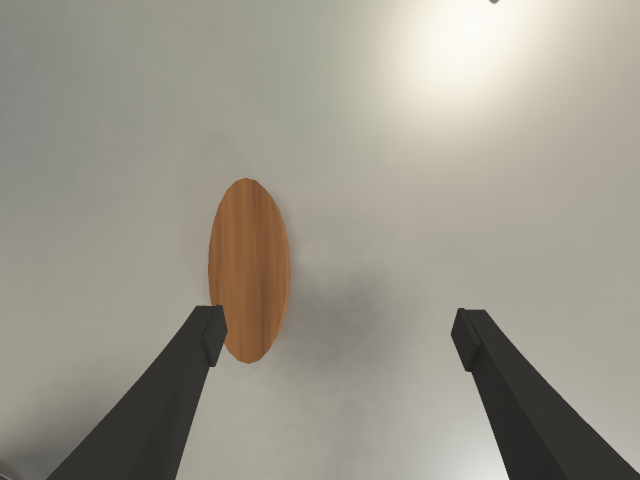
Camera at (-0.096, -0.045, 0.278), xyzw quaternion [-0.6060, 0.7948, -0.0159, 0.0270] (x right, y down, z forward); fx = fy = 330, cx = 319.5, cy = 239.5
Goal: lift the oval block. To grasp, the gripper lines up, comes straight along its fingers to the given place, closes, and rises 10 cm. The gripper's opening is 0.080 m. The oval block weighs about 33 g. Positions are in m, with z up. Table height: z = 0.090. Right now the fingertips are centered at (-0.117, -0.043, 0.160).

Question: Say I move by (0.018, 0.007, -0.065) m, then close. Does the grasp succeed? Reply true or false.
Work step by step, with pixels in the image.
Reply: Open fingertips: (241, 268) and (385, 269)
Their height above the table: 0.005 m
Way in: a finger hits the oval block at (232, 300).
Answer: false

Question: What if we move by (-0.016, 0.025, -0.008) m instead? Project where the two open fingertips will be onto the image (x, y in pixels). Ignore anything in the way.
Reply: (178, 373) and (392, 377)

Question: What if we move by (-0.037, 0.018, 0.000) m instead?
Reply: (200, 435) and (432, 440)
